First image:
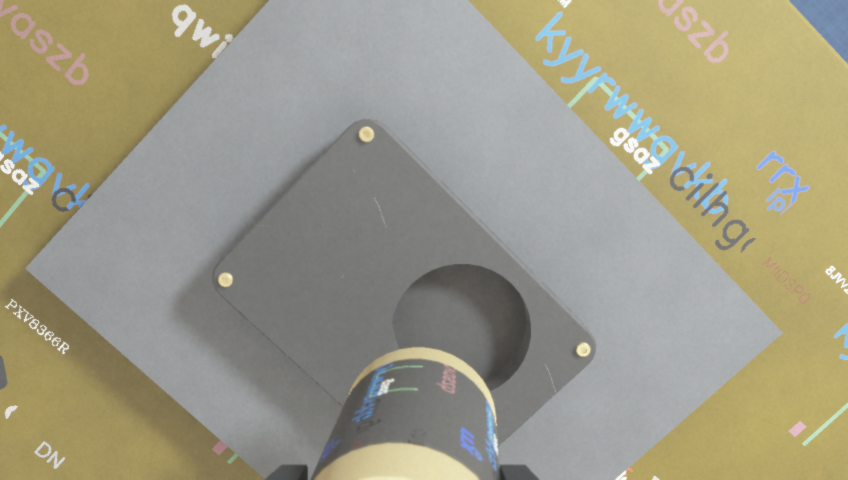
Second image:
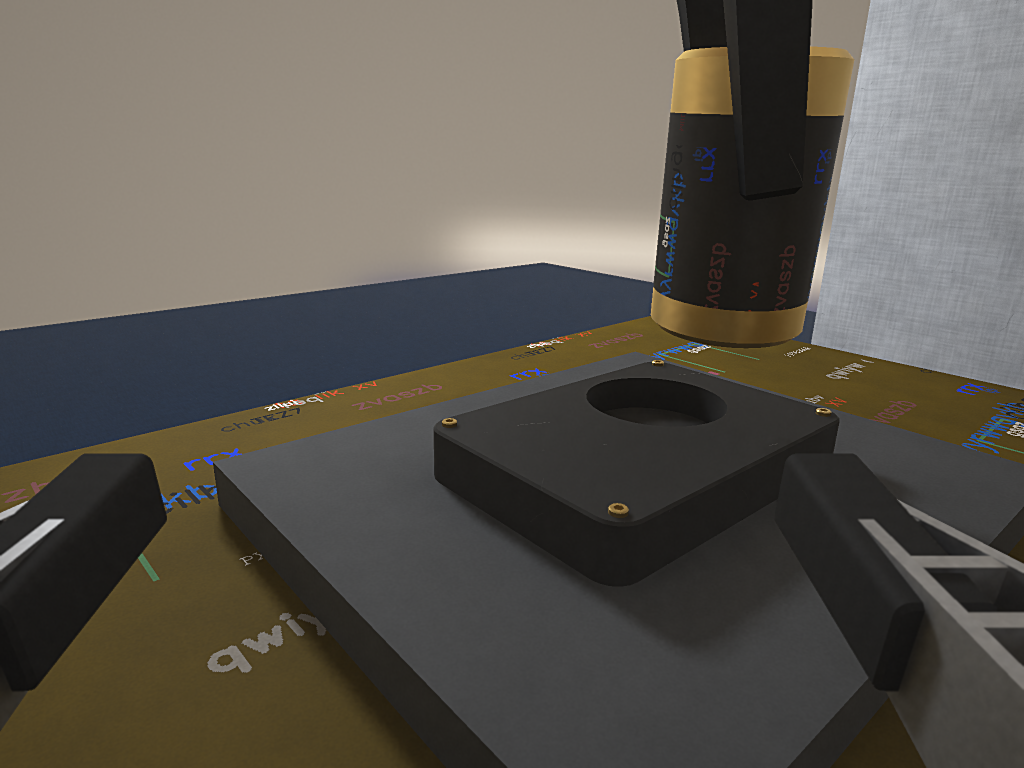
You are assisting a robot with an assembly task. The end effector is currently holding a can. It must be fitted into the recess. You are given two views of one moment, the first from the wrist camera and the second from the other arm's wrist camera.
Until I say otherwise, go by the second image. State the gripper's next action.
Tilt the can's rear end 4° to the far side, pivoting on its leading end. Shift the can 17.6 mm left and 9.6 mm to the far side. Then slide it straight in.
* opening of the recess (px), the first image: x=461, y=332
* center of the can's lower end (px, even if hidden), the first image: x=420, y=416
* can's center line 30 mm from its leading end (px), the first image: x=411, y=471
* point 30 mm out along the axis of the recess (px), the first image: x=467, y=366
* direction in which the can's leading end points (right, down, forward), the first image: [0.07, -0.18, 0.98]
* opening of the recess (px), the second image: x=655, y=399
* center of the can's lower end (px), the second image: x=723, y=325
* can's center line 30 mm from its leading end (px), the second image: x=738, y=220
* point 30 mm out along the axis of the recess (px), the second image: x=664, y=308
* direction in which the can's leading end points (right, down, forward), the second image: [-0.01, 0.92, 0.39]
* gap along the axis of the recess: 28.4 mm
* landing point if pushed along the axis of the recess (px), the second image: x=711, y=416
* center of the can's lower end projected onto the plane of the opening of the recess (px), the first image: x=420, y=377
